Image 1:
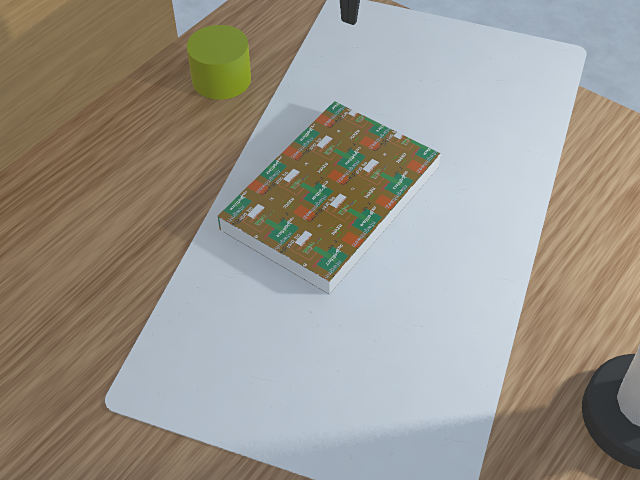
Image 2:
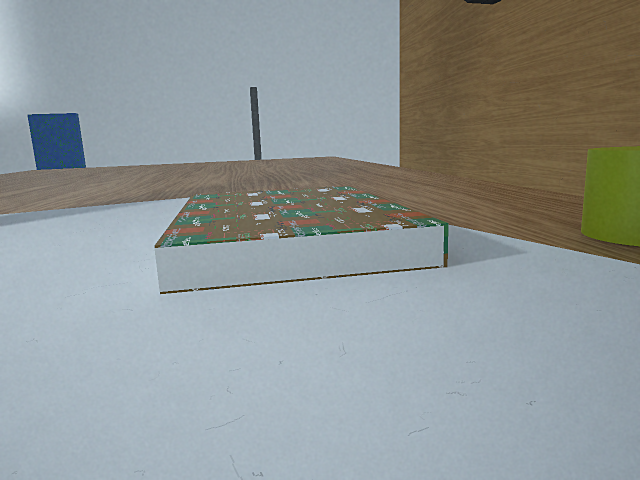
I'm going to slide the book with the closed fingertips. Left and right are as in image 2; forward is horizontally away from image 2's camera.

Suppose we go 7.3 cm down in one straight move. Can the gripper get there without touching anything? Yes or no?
Yes
